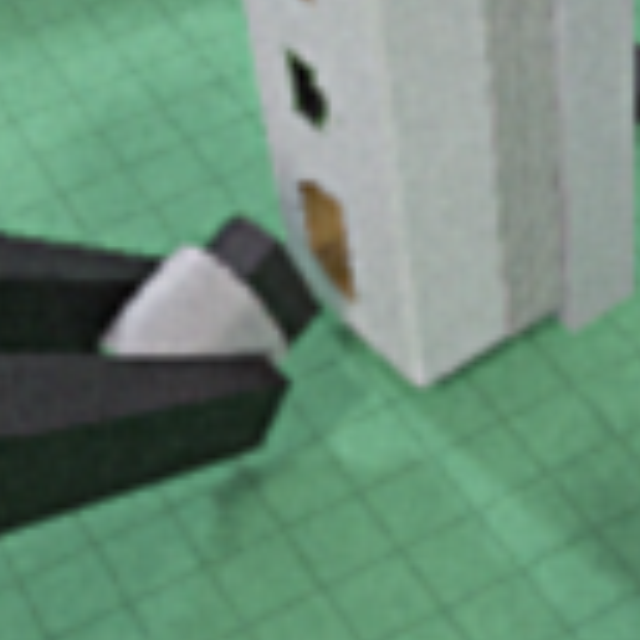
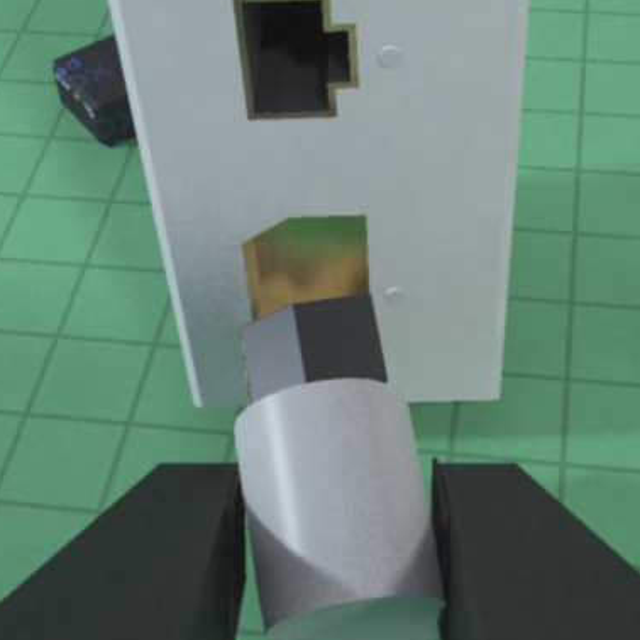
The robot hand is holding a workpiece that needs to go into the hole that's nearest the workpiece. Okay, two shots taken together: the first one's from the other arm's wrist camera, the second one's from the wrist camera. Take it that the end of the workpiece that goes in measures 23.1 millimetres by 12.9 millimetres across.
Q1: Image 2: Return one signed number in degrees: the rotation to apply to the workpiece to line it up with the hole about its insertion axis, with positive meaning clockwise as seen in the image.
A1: -3

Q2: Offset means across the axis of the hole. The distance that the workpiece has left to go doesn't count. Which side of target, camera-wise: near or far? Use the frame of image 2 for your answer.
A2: Near.

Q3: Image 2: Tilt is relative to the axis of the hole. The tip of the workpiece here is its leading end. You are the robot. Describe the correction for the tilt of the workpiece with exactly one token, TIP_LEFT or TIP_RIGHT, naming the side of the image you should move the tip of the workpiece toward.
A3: TIP_RIGHT

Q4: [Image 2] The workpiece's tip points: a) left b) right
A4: a

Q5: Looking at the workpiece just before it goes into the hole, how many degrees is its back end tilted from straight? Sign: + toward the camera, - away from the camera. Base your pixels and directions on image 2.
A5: -17°
